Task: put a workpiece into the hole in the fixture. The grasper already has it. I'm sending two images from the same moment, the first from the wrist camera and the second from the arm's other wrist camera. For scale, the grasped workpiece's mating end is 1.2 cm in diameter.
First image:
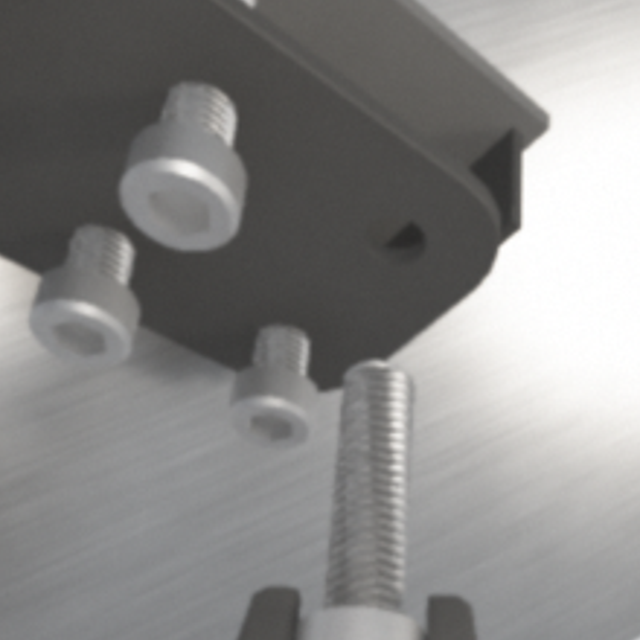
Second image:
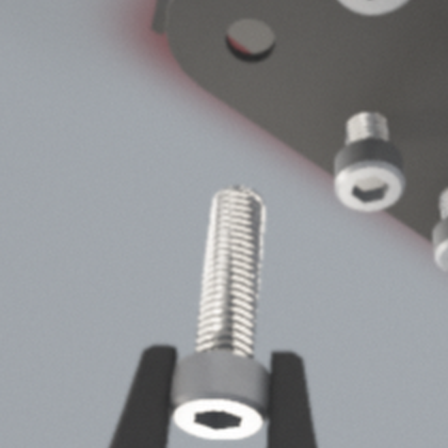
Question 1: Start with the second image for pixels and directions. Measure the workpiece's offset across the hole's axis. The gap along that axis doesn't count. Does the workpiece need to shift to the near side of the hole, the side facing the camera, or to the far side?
near

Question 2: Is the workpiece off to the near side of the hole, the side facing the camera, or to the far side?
far
